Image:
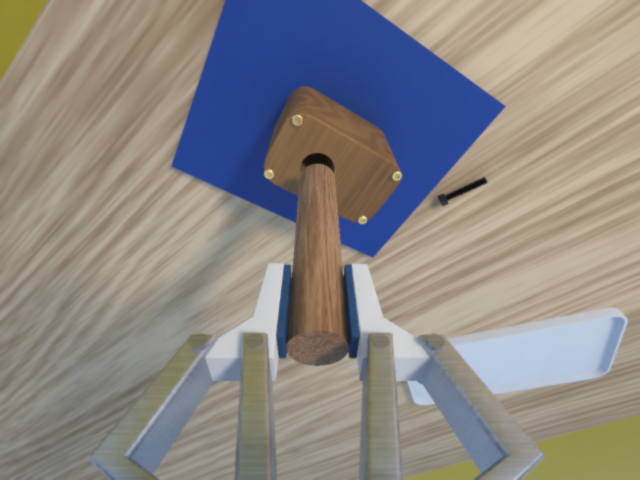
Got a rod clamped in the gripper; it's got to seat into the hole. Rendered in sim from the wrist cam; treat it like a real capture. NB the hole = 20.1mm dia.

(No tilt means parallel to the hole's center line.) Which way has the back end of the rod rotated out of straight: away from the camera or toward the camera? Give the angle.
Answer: Away from the camera, 2°
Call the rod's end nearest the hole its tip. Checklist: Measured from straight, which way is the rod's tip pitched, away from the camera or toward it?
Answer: The tip is pitched 2° toward the camera.
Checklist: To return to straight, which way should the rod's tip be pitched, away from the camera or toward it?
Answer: The tip should be pitched 2° away from the camera.
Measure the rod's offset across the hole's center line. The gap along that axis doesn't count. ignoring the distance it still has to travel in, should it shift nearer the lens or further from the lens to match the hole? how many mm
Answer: further from the lens, 2 mm
